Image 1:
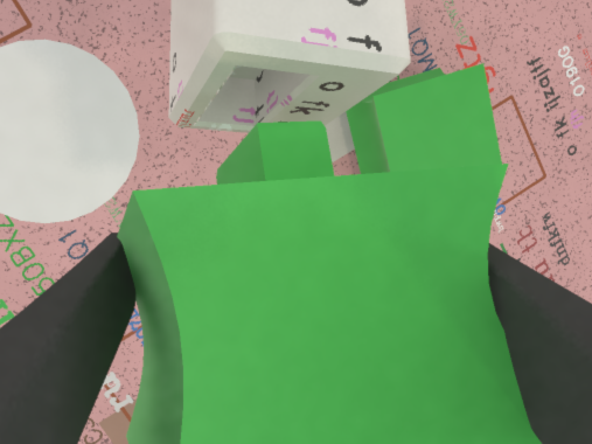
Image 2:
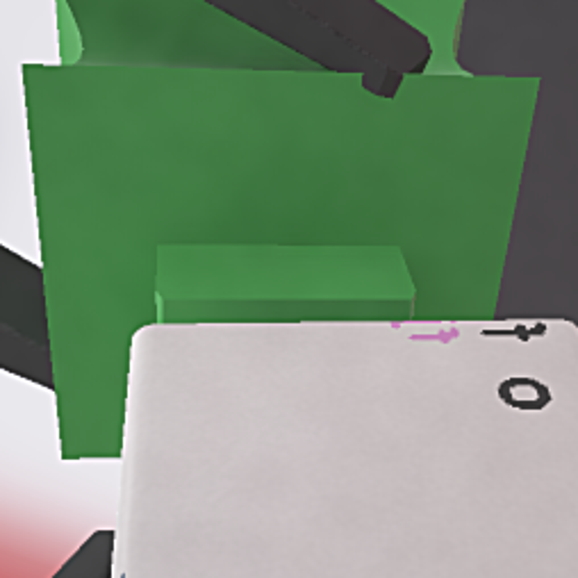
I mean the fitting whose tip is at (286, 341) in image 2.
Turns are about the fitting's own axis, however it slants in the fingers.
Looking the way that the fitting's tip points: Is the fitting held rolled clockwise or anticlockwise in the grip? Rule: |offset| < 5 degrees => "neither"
Clockwise
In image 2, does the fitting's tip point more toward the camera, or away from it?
Toward
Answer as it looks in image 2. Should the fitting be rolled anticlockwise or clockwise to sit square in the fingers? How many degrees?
Clockwise, 16.8 degrees
